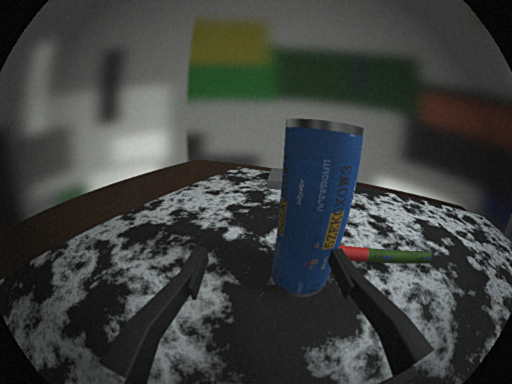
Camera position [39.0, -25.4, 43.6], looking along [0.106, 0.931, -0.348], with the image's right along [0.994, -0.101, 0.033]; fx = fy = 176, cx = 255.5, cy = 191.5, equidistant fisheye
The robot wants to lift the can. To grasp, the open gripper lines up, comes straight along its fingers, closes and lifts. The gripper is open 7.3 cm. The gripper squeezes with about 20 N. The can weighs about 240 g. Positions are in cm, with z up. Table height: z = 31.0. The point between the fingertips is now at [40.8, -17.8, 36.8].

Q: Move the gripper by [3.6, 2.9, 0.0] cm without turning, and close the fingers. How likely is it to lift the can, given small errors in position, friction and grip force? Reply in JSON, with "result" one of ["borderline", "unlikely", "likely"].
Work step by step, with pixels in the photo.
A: Open fingertips: [262, 227] and [350, 226]
Their height above the table: 5.8 cm
Way in: clear.
The fingers overlap it by 2.2 cm from their tips.
Width at the pads: 5.1 cm
Once gripped, the pads press on it about 10° from head-on.
Weight: about 240 g
Center of mass: [313, 214]
The pads can hold that.
Answer: {"result": "likely"}

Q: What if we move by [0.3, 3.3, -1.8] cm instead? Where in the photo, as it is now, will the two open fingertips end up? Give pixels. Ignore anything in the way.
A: [219, 243] and [309, 245]

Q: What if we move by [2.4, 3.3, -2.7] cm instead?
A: [246, 252] and [329, 251]

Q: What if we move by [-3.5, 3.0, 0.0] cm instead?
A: [169, 226] and [265, 232]

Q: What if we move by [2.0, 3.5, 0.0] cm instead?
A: [240, 224] and [331, 225]

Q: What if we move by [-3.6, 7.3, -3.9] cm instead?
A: [188, 236] and [256, 241]

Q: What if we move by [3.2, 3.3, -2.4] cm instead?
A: [255, 249] and [337, 247]

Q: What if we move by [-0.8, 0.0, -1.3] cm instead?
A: [198, 268] and [313, 271]
